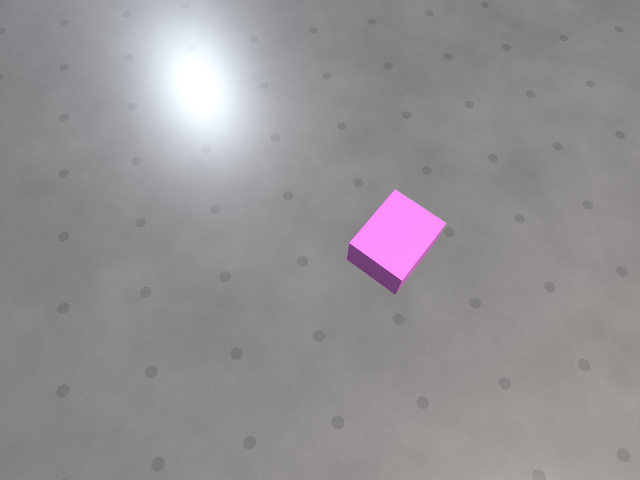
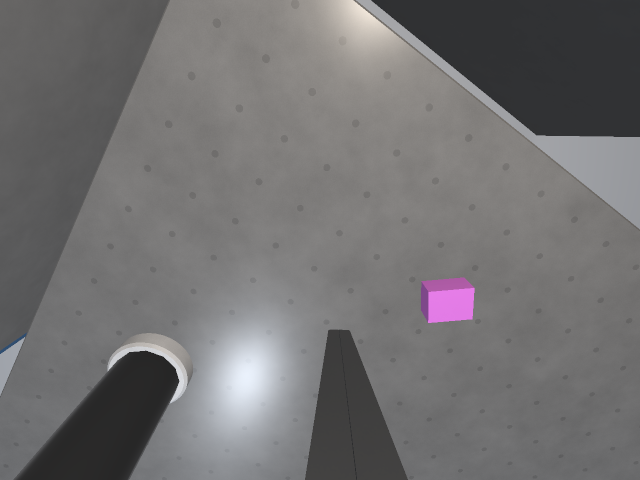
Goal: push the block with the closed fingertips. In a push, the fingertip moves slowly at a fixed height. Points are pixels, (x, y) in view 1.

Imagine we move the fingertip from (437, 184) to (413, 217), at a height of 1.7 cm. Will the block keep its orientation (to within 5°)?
Yes.
